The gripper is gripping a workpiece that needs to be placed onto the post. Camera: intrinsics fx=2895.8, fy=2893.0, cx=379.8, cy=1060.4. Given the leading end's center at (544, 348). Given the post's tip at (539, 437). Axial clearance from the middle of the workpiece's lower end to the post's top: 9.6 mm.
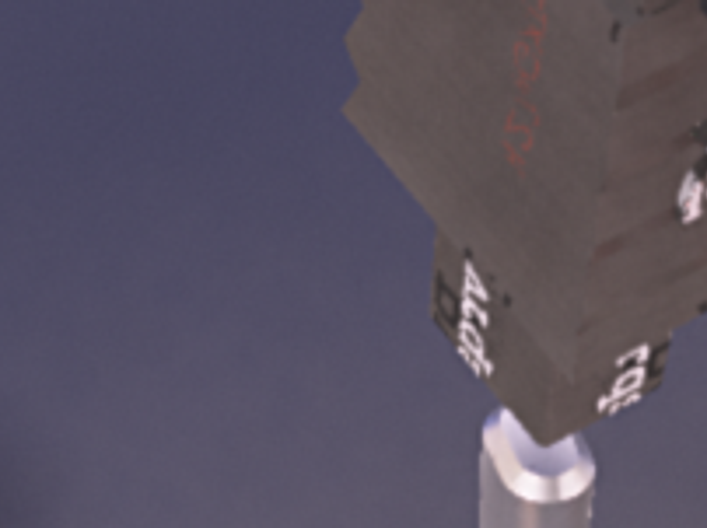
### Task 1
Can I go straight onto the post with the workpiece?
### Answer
No. Swing the workpiece's top 3° left and 9° to the far side, pivoting on its leading end. Turn it 17° clockwise, as seen from its top. Then guide it straight on.
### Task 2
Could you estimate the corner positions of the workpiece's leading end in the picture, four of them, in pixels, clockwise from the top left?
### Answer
(424, 312), (547, 247), (666, 385), (541, 453)
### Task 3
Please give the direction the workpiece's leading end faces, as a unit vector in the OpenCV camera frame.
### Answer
[-0.04, 0.41, 0.91]
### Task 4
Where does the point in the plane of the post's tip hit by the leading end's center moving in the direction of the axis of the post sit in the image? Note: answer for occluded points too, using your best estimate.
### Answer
(539, 437)
